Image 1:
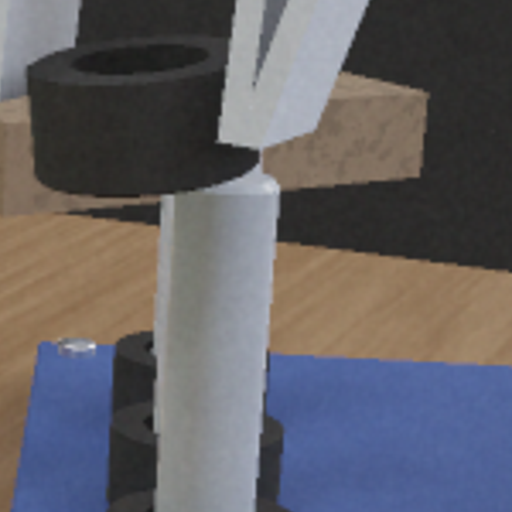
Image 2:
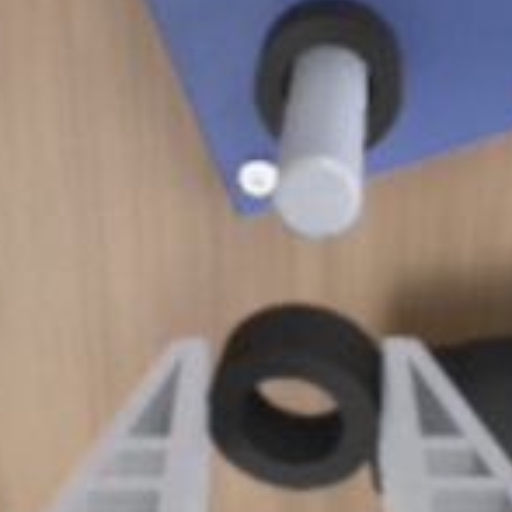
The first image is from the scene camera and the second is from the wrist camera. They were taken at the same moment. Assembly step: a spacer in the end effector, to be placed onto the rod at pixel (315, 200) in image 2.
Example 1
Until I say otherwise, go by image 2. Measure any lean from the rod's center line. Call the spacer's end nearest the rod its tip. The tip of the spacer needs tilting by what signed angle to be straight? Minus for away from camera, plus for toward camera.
-6°
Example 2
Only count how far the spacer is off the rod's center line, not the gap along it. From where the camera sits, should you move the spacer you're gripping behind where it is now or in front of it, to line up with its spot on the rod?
In front
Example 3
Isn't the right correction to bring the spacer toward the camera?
Yes
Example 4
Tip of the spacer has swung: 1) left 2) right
2
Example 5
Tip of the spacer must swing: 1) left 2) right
1
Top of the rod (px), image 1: (228, 176)
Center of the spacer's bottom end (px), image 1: (147, 168)
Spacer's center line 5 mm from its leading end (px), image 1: (143, 111)
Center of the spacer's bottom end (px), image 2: (303, 372)
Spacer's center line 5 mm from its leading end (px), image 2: (296, 398)
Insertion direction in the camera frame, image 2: [0.06, -0.55, 0.84]
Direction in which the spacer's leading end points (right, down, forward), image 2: [0.16, -0.61, 0.77]
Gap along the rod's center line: 4 mm
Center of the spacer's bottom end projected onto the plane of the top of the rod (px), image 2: (305, 355)
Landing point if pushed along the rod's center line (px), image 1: (144, 213)
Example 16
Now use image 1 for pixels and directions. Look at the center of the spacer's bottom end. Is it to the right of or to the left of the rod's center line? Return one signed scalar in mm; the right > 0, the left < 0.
-7
